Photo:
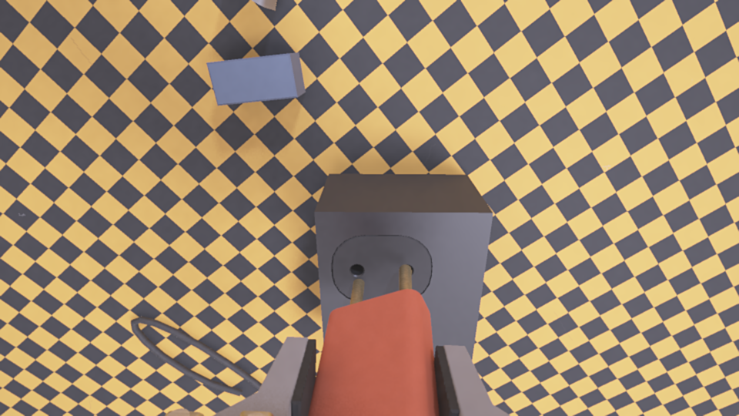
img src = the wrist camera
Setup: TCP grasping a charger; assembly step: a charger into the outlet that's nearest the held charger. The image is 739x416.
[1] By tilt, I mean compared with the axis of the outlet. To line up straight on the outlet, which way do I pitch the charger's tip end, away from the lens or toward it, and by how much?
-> Away from the lens, 7°
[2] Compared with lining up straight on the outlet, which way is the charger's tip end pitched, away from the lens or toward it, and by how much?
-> Toward the lens, 7°
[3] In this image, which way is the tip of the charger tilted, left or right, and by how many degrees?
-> Right, 3 degrees
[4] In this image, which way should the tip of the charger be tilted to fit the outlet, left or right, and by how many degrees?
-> Left, 3 degrees
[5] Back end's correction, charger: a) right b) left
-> a
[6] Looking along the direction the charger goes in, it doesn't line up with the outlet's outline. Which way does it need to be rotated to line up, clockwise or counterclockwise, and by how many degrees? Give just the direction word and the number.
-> clockwise 24
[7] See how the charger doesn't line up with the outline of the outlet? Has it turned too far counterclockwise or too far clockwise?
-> counterclockwise
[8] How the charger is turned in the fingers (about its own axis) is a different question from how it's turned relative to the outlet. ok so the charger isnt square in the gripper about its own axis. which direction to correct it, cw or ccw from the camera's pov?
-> cw
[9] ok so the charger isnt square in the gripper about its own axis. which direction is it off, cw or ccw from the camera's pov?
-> ccw
